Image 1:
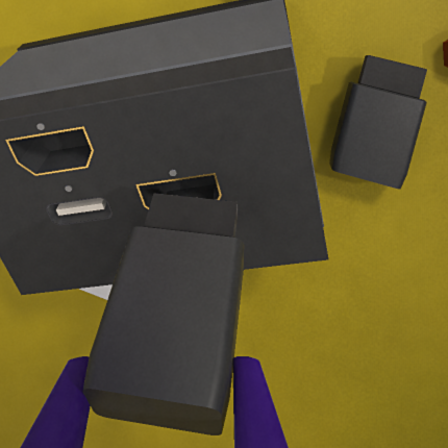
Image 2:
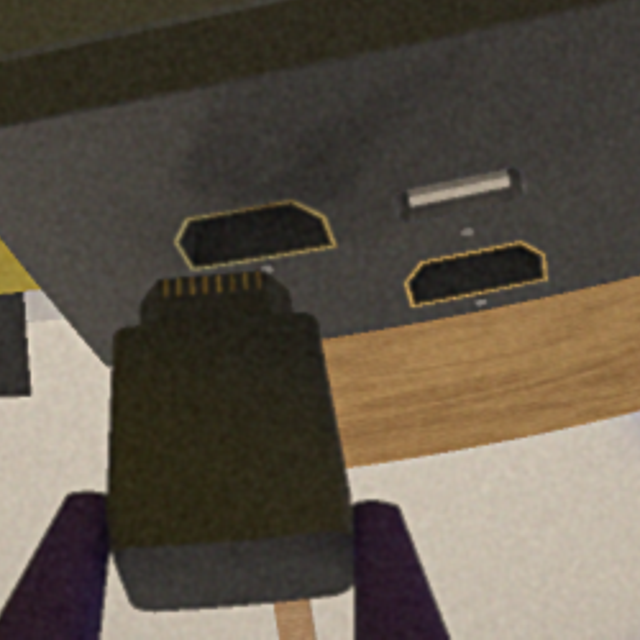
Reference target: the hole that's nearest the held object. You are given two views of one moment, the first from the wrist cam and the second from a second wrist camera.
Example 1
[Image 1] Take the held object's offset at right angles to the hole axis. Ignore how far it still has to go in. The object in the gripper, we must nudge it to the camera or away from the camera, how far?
Away from the camera, 4.6 mm.
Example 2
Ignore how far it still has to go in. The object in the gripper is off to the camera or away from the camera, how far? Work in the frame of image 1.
To the camera, 4.6 mm.
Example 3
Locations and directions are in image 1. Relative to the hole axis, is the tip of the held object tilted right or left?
right
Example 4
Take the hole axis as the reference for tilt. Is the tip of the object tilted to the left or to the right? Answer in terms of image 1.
The tip is tilted to the right.
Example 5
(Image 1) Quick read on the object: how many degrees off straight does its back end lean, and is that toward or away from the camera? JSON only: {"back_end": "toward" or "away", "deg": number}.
{"back_end": "away", "deg": 13}
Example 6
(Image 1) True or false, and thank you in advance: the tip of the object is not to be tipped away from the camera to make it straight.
False
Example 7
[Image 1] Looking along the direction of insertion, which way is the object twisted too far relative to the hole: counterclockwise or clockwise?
clockwise
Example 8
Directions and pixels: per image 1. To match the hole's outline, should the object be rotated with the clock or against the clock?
against
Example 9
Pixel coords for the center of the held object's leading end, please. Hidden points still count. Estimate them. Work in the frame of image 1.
(196, 210)
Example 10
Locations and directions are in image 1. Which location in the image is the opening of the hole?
(181, 197)
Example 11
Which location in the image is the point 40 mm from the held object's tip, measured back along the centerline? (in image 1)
(161, 378)
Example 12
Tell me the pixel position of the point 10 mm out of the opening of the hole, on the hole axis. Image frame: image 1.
(176, 221)
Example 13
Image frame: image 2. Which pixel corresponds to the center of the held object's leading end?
(215, 302)
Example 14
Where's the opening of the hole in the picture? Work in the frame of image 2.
(251, 235)
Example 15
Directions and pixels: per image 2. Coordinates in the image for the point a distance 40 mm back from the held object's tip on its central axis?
(233, 533)
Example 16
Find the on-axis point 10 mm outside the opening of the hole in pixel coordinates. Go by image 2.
(251, 290)
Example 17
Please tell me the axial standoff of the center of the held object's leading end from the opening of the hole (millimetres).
9.5 mm
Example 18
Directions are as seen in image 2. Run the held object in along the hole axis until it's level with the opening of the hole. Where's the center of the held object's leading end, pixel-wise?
(216, 250)
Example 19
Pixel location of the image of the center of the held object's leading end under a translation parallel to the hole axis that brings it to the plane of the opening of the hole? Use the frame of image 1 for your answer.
(199, 187)
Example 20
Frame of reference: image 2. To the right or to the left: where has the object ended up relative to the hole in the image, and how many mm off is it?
To the left, 5.2 mm
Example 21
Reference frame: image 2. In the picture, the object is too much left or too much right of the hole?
Too much left
